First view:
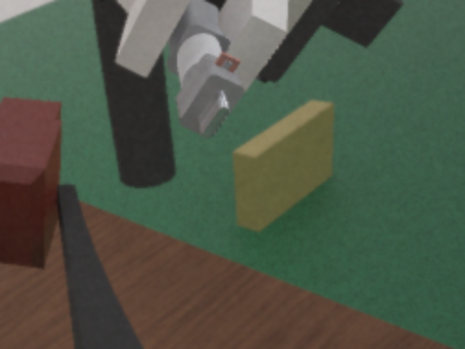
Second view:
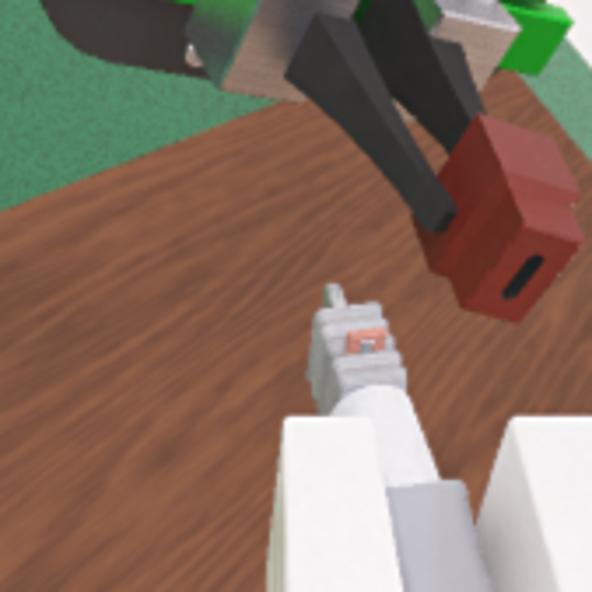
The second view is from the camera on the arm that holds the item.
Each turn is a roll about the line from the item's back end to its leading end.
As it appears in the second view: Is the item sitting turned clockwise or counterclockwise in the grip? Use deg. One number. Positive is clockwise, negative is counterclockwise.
-1

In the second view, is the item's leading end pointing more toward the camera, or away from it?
Away

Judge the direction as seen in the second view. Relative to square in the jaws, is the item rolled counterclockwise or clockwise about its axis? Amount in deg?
Counterclockwise, 1°
